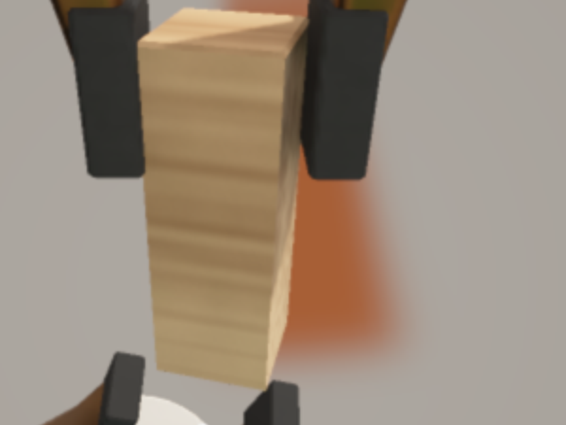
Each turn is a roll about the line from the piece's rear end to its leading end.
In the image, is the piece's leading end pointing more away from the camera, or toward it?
Away
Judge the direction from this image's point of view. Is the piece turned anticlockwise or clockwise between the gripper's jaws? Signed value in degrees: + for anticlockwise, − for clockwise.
-15
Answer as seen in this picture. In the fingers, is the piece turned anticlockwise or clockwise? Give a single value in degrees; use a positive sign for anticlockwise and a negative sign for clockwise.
-15
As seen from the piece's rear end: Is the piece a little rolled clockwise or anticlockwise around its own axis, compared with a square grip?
Clockwise
